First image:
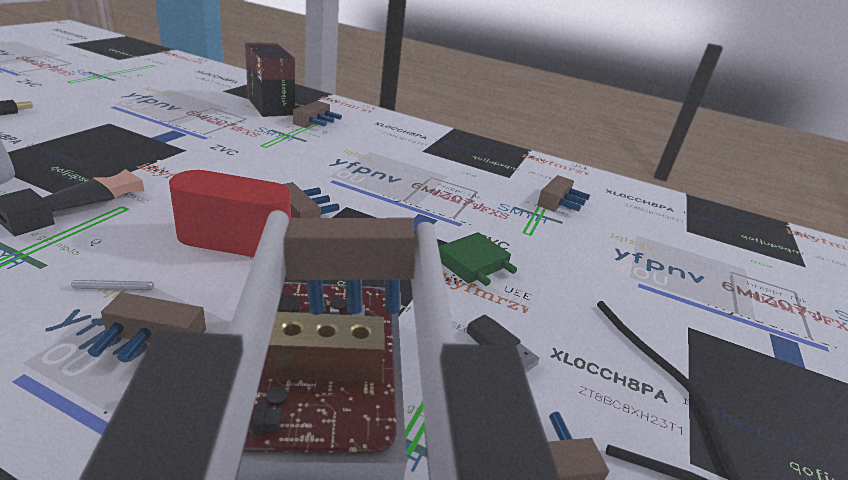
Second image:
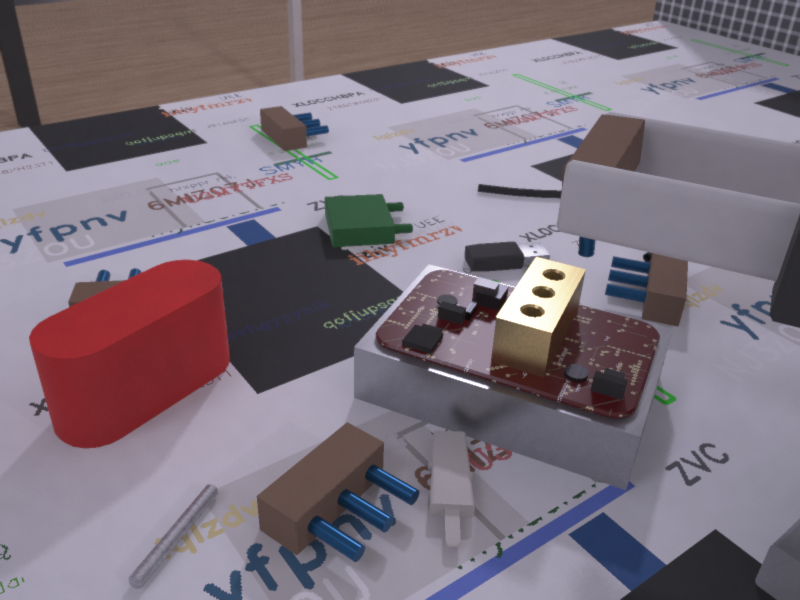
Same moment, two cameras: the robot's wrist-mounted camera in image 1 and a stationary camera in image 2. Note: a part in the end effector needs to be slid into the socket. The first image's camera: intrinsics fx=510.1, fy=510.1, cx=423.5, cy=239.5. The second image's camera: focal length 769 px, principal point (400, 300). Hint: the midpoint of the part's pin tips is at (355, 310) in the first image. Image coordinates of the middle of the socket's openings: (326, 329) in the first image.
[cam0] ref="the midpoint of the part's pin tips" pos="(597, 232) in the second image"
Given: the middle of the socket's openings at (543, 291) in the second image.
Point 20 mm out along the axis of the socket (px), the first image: (328, 285)
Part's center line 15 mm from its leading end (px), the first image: (352, 270)
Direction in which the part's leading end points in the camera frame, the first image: [-0.02, 0.88, 0.48]
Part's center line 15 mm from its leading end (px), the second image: (601, 188)
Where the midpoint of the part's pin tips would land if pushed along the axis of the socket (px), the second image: (587, 287)
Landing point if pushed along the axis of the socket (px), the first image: (351, 354)

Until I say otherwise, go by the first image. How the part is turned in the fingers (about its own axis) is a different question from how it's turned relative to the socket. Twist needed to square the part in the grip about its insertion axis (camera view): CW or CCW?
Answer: CCW

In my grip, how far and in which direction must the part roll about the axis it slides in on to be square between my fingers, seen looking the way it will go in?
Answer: 2° counterclockwise

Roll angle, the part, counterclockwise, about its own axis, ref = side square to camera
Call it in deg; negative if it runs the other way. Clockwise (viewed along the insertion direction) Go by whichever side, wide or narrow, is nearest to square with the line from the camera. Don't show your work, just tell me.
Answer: -6

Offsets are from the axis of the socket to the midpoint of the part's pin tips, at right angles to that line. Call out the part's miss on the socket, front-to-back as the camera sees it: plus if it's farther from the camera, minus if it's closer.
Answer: -11.7 mm

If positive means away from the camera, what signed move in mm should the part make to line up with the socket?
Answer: +11.7 mm

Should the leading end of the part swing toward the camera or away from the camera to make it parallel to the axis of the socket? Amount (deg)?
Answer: Away, 4°

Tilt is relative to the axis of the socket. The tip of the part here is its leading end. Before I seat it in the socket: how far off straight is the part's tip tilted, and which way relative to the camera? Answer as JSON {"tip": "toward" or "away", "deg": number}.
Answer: {"tip": "toward", "deg": 4}

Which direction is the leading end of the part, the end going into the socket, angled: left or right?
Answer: right

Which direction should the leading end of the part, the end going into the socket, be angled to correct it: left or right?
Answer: left

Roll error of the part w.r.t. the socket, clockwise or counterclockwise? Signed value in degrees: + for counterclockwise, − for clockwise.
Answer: -2

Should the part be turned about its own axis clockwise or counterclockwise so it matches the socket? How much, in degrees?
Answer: Counterclockwise, 2°

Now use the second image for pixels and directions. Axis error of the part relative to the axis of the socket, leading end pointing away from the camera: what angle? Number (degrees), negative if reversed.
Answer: 6
